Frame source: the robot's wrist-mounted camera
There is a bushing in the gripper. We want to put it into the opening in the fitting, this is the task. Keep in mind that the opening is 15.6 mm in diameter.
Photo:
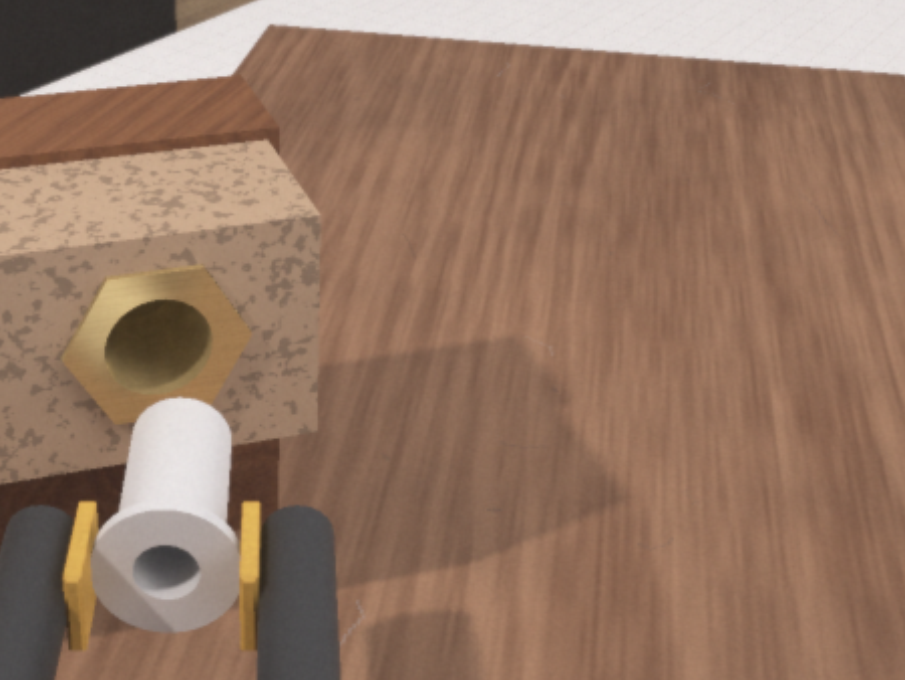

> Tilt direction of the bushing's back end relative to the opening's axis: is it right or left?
Left
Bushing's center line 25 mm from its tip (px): (168, 555)
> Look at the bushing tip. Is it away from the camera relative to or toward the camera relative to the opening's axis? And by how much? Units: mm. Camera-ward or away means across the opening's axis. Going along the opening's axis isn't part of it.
Away, 7.6 mm
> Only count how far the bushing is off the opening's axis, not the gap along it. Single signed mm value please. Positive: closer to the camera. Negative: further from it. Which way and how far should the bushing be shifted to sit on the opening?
7.6
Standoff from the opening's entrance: 11.9 mm
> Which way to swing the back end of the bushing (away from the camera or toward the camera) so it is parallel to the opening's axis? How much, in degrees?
Away, 6°
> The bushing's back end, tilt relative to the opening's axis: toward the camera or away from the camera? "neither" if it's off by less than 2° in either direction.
Toward
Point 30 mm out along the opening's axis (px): (208, 469)
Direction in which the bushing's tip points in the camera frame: [0.00, -0.44, 0.90]
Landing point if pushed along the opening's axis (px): (163, 393)
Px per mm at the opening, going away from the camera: 5.9
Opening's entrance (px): (159, 347)
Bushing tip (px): (181, 440)
